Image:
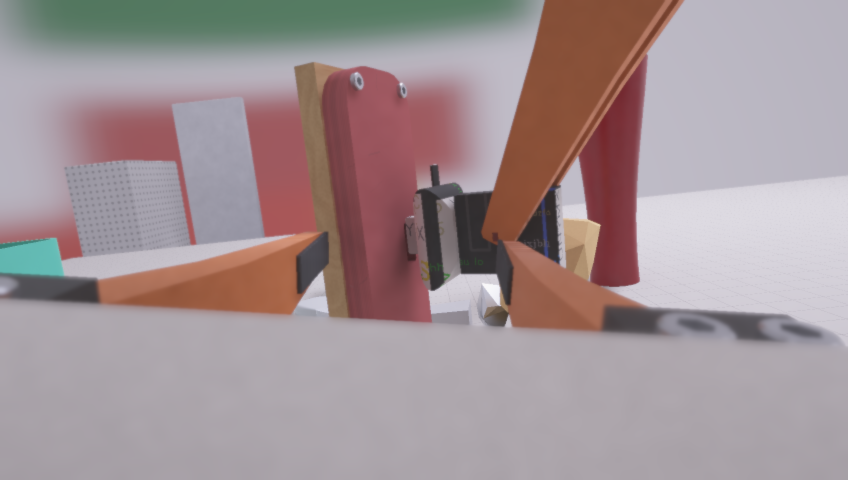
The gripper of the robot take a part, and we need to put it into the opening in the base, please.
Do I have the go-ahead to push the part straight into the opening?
Not yet. Shift the part 2.5 mm down in the image. Then guide it straight in.
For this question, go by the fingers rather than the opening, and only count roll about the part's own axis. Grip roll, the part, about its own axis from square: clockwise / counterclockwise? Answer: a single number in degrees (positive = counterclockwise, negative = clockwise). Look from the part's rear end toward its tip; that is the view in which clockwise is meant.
0
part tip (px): (409, 234)
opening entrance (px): (410, 242)
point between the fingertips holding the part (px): (503, 238)
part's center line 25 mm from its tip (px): (477, 232)
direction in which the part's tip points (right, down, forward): [-0.90, 0.03, 0.44]
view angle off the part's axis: 62 deg
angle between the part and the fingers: 61 deg
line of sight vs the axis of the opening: 62 deg
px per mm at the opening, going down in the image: 2.9
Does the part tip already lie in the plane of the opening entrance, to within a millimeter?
yes
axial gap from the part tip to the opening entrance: 0.2 mm
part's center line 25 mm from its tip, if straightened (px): (477, 232)
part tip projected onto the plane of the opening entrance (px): (409, 235)
